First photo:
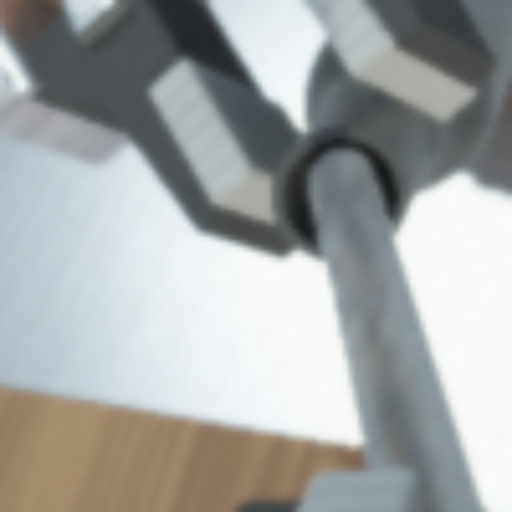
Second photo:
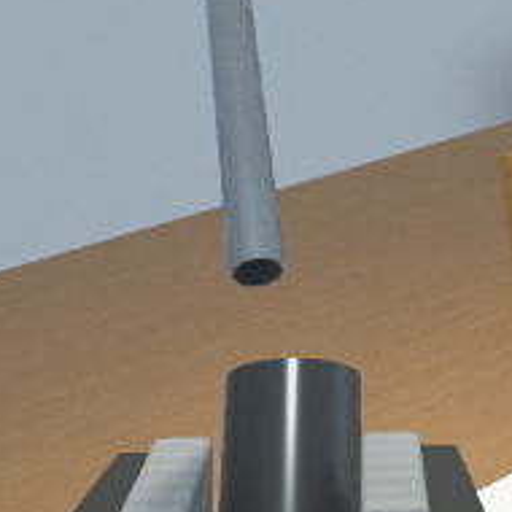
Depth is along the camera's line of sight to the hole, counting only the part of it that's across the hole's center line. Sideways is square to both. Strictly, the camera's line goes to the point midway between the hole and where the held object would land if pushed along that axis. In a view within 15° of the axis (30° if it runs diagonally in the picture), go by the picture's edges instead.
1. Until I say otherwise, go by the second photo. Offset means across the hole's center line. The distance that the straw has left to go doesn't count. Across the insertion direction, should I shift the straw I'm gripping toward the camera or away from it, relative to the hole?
I should shift it away from the camera.
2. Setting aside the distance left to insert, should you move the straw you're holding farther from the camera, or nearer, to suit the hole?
Farther
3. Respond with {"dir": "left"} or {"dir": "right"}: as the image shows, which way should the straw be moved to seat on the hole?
{"dir": "right"}
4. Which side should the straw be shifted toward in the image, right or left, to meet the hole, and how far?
Right, 4.5 mm
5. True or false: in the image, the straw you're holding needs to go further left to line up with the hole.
False
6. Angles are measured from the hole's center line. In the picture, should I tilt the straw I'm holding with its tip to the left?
Yes
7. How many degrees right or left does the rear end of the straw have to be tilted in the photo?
7.7° right.
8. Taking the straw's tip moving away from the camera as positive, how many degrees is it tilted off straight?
-10.4°
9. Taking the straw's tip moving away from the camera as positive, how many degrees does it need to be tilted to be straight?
10.4°
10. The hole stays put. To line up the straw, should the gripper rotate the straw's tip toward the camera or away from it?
Rotate the tip 10.4° away from the camera.
